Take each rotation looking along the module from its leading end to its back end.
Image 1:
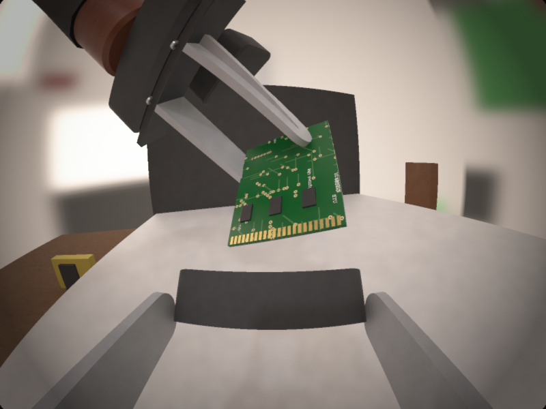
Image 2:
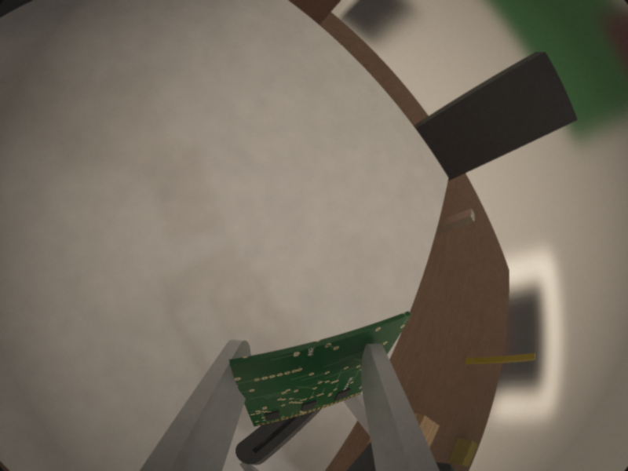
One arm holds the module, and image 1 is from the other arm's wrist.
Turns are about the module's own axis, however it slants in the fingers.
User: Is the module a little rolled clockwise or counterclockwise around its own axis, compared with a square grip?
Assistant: Clockwise
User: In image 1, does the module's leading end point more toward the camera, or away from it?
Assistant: Toward
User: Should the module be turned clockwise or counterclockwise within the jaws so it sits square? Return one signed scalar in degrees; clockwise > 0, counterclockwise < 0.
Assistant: -23
